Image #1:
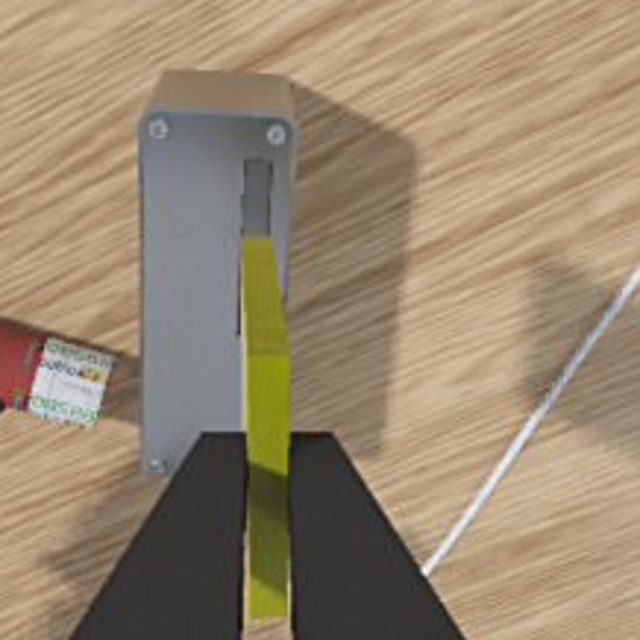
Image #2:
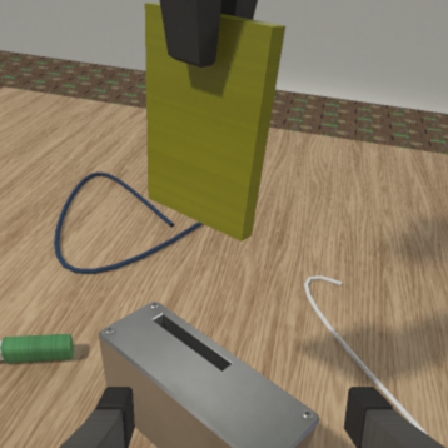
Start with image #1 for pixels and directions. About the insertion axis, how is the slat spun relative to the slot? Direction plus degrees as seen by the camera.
CCW 3°
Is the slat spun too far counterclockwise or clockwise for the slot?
Counterclockwise
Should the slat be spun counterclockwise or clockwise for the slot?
Clockwise
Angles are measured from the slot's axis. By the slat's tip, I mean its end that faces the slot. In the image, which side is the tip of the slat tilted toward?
Left
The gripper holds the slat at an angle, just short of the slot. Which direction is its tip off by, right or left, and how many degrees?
Left, 2 degrees
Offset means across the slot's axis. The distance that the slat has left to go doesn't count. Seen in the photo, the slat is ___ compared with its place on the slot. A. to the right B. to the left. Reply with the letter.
A
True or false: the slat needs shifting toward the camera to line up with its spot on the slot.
False
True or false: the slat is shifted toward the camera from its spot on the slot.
True
